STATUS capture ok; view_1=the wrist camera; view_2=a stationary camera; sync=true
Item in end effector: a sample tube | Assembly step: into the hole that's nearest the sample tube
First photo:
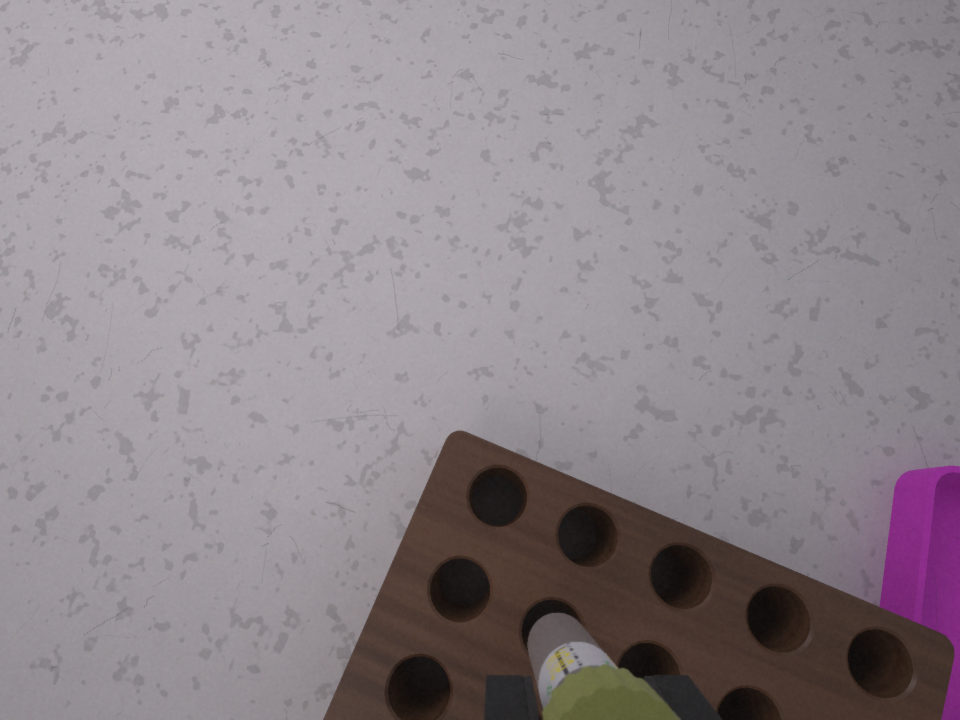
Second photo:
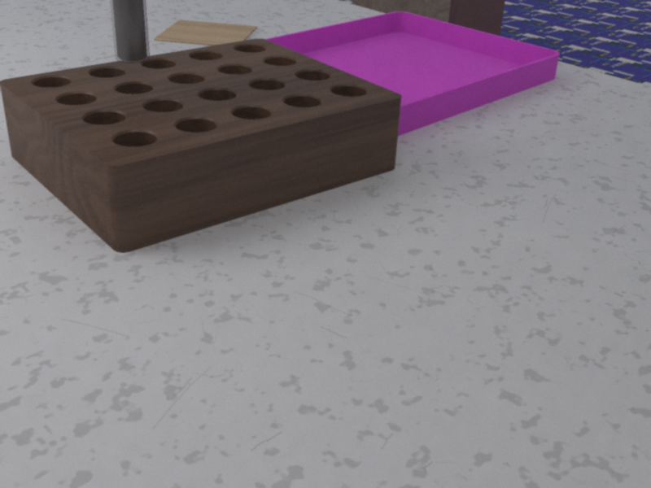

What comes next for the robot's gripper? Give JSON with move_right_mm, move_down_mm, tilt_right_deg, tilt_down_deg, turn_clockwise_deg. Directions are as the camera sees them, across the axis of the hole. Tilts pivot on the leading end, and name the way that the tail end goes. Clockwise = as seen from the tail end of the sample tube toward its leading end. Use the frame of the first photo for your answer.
{"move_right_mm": 0.1, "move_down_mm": -0.6, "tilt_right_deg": 0, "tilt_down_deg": 0, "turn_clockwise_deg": 0}
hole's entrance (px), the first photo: (552, 633)
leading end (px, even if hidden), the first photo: (558, 645)
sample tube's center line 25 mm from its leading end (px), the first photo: (568, 664)
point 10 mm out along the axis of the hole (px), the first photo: (556, 639)
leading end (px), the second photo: (132, 58)
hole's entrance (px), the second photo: (134, 87)
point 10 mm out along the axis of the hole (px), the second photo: (132, 69)
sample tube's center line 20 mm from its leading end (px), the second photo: (129, 21)
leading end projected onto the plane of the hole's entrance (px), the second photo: (134, 87)
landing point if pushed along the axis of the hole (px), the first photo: (552, 634)
